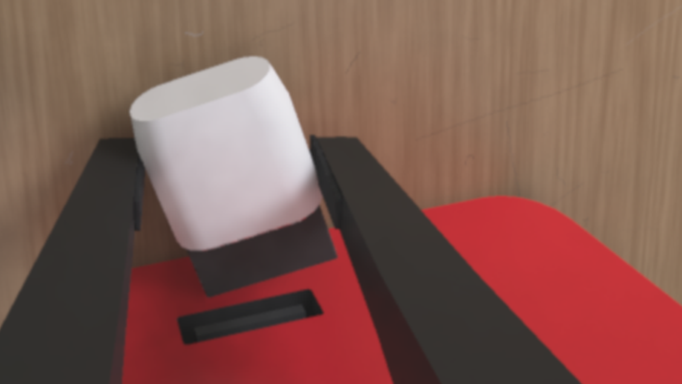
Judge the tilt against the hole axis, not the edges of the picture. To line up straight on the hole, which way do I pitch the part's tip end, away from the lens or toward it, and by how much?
Toward the lens, 5°

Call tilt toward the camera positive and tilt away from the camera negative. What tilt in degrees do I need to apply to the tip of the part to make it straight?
+5°

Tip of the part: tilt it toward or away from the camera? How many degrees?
Toward, 5°

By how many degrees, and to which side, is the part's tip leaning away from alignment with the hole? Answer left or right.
15 degrees, right

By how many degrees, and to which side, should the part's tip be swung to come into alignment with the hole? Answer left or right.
15 degrees, left

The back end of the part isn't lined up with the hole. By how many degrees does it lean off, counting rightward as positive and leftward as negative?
-15°

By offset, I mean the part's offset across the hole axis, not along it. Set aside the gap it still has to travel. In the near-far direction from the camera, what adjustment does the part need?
Move it nearer the camera.

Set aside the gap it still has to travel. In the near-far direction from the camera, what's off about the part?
It's too far from the camera.

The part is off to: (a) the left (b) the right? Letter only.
b

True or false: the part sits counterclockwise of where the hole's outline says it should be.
False.

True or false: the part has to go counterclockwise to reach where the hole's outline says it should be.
True.
